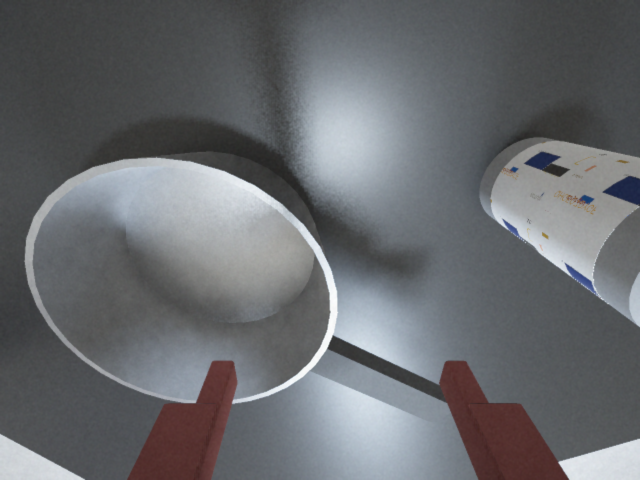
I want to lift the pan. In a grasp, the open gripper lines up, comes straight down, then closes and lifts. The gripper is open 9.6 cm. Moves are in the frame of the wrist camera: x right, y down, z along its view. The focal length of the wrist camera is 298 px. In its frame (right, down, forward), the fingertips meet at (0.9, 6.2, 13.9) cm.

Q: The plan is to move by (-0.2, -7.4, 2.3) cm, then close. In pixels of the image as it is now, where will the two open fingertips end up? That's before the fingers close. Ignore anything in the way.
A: (244, 217) and (420, 218)

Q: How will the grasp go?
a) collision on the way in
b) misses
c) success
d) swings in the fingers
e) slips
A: d
